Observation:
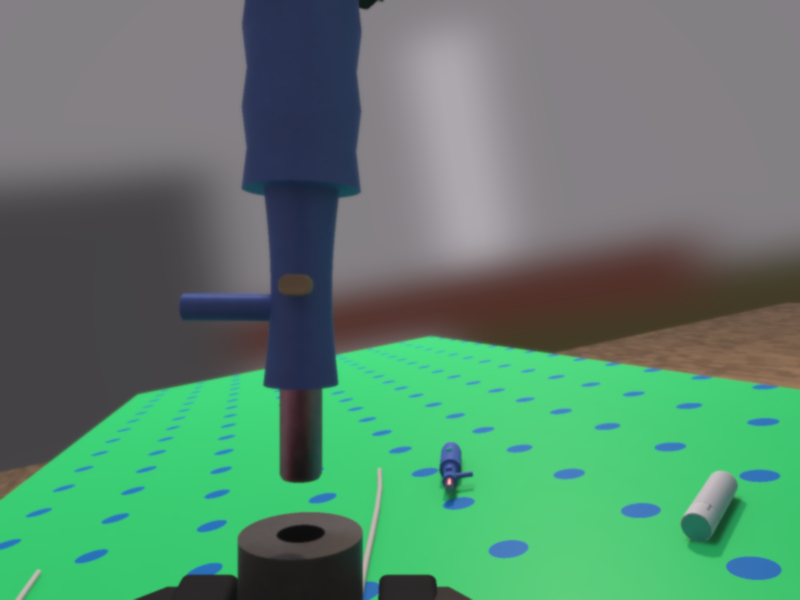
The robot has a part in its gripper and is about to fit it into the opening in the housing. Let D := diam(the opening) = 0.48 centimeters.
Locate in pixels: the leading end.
(300, 477)
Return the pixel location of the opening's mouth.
(301, 533)
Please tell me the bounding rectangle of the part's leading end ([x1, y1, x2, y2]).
[281, 471, 320, 483]
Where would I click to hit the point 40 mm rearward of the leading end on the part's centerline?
(302, 75)
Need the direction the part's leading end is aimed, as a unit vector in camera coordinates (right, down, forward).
[-0.01, 1.00, 0.01]
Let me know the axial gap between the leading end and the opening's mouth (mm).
6 mm
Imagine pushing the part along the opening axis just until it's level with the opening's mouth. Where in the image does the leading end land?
(300, 533)
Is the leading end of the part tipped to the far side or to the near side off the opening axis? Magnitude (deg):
0°
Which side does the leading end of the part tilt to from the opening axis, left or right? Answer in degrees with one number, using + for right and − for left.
0
